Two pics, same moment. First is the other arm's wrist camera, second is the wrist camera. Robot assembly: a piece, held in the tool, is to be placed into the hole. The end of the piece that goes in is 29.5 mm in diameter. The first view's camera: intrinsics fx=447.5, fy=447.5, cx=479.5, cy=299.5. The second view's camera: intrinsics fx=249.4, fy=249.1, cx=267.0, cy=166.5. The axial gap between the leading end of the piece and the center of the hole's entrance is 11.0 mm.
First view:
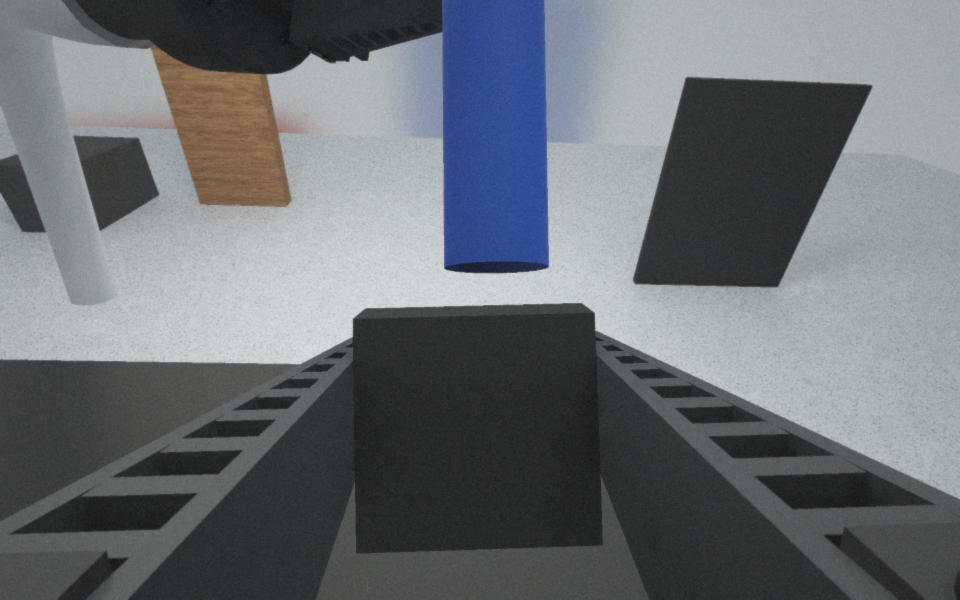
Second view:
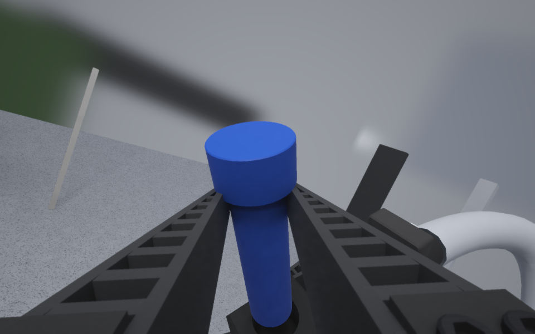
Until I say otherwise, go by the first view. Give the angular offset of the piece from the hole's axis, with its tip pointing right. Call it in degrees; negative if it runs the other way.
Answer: -1
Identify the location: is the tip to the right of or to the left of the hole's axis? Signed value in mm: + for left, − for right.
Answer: -2.9
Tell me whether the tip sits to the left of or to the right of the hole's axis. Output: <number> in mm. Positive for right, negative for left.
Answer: 2.9
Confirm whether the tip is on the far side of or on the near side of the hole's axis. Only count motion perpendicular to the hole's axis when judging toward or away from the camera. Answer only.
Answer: far side
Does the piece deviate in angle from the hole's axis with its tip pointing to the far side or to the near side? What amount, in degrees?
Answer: near side, 1°
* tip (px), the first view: (496, 268)
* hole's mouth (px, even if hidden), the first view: (487, 307)
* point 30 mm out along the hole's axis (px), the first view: (484, 200)
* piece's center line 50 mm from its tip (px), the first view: (494, 94)
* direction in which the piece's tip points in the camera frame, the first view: [0.01, 1.00, -0.04]
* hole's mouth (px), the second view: (275, 316)
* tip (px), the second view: (271, 305)
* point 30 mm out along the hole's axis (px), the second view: (273, 291)
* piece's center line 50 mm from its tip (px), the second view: (265, 257)
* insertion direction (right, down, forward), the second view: [0.06, 0.85, 0.52]
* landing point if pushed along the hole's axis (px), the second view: (271, 313)
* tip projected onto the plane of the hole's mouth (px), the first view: (497, 307)
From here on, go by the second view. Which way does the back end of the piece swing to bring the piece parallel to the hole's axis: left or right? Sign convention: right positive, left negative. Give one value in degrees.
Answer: 1
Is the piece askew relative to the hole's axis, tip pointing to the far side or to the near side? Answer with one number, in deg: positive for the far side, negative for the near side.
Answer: 0
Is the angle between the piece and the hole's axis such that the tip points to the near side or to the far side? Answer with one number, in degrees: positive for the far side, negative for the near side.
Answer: 0
